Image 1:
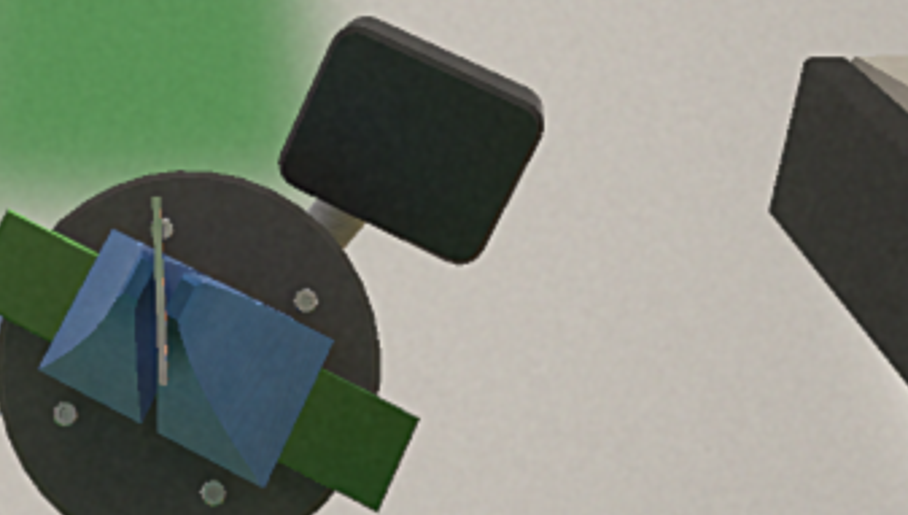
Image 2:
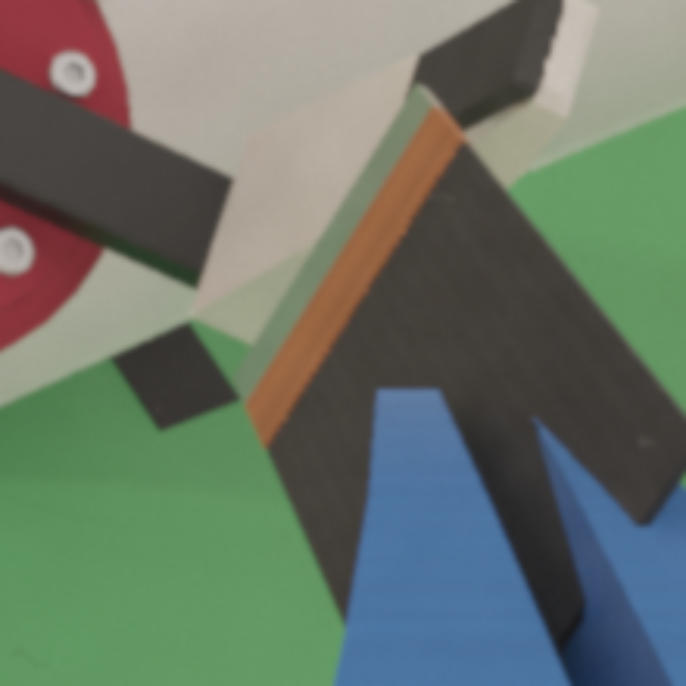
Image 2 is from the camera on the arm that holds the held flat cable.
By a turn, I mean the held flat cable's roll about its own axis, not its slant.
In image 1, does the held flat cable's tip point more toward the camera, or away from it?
Toward

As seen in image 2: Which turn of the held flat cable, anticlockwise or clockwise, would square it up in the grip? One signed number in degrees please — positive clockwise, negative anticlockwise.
-29
